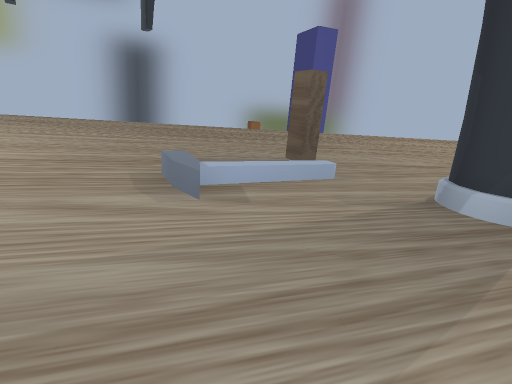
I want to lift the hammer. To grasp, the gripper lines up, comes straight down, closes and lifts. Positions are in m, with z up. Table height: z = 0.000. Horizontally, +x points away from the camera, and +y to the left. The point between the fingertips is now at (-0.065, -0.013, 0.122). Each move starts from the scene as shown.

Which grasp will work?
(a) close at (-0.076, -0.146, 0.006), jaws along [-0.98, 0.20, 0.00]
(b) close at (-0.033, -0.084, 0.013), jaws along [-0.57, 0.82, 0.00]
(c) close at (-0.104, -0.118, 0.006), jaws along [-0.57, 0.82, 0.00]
(b)
